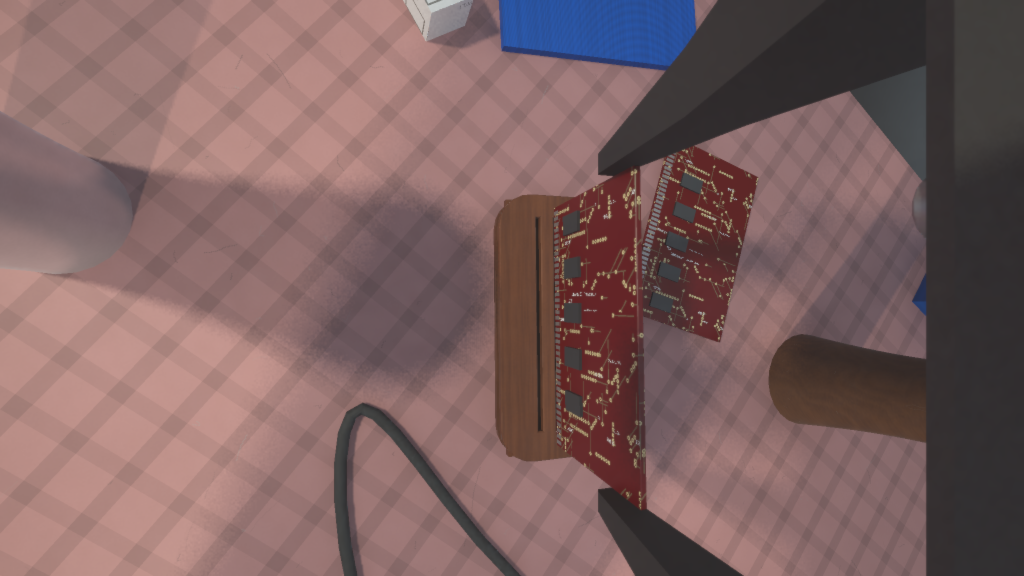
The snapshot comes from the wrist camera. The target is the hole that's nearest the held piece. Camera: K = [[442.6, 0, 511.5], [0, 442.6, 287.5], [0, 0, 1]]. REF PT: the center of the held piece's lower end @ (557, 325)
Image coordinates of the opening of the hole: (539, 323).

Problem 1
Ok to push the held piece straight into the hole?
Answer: Yes. It's lined up and straight, so push it straight in.
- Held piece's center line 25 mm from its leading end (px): (590, 329)
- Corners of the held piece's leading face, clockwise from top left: (553, 213), (557, 214), (560, 438), (556, 439)
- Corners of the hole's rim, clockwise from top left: (536, 220), (540, 221), (543, 427), (538, 427)
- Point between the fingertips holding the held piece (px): (605, 331)
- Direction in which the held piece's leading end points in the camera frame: [-0.29, 0.03, 0.96]
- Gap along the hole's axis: 16.8 mm
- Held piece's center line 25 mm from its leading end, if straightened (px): (590, 329)
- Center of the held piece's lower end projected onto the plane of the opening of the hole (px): (540, 323)
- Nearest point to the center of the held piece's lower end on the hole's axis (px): (556, 325)
